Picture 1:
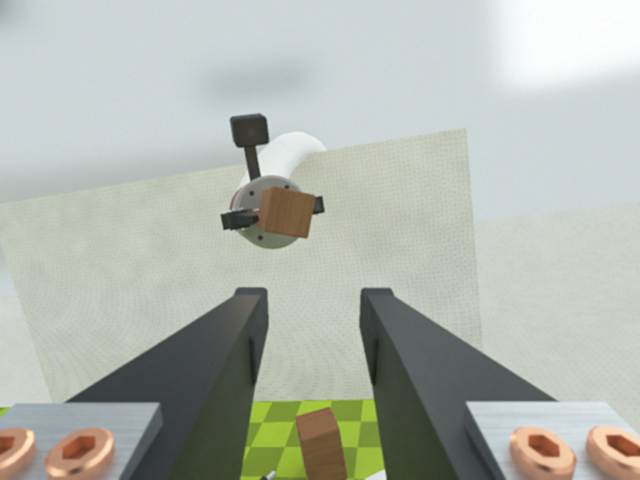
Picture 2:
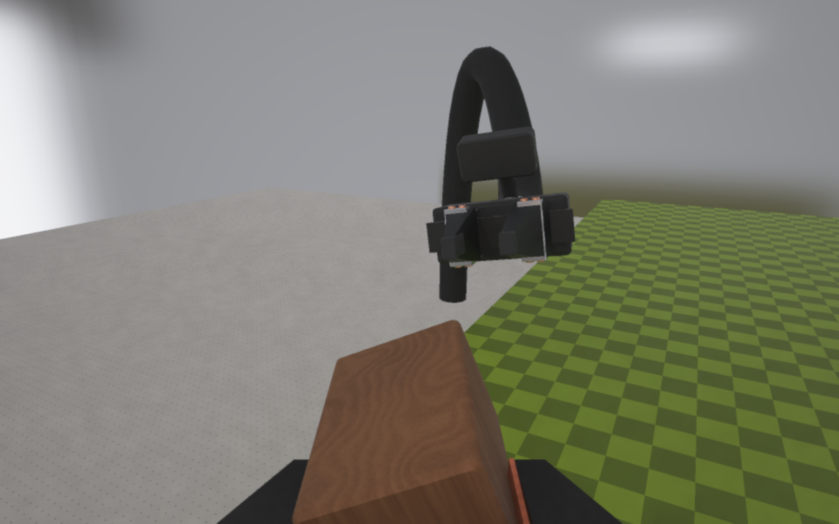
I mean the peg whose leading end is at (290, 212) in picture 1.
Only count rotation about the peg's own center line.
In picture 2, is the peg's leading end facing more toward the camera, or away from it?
away
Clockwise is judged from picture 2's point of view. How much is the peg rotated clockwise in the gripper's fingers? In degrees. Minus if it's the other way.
-21
